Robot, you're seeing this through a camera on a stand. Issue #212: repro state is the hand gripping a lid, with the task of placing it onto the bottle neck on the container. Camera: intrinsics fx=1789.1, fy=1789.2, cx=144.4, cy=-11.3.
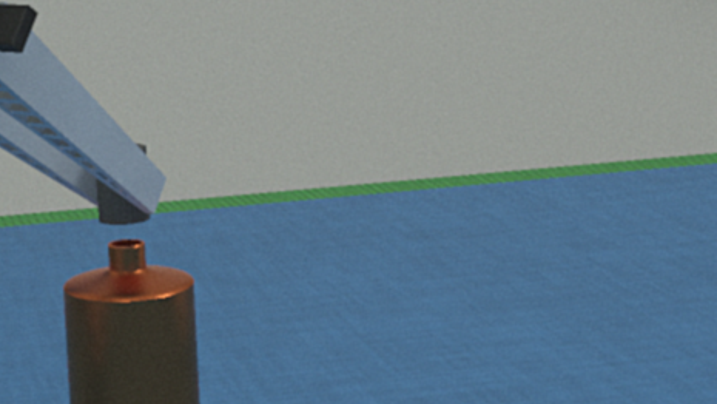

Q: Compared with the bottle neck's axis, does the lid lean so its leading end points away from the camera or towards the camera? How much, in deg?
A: 0°
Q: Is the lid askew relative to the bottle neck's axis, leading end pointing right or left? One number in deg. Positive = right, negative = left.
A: 0
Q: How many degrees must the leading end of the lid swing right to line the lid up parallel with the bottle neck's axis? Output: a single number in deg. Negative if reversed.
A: 0
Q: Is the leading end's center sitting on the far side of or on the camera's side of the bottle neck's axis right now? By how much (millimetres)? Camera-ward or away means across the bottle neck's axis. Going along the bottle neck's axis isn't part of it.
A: Unclear from this view: somewhere between 5 mm to the camera's side and 6 mm to the far side. I'd look again from closer, or from another side.
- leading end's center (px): (124, 219)
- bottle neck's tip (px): (126, 243)
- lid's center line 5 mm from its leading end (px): (123, 205)
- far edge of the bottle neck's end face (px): (126, 238)
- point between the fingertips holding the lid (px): (132, 192)
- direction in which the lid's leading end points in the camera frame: [0.06, 0.99, 0.09]
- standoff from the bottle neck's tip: 9 mm
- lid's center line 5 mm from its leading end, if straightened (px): (123, 205)
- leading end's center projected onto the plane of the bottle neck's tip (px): (125, 243)
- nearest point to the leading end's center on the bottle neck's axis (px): (125, 219)
